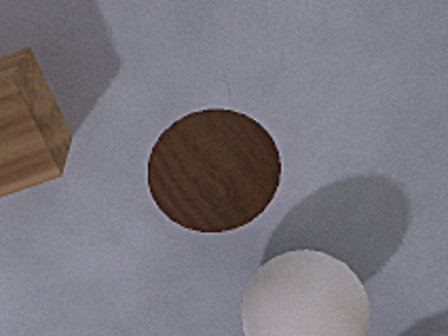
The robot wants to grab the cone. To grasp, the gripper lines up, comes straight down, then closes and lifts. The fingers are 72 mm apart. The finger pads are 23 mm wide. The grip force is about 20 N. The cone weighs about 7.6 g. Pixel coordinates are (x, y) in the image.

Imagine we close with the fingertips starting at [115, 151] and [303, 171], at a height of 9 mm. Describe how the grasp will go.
It slips out of the fingers as they lift.
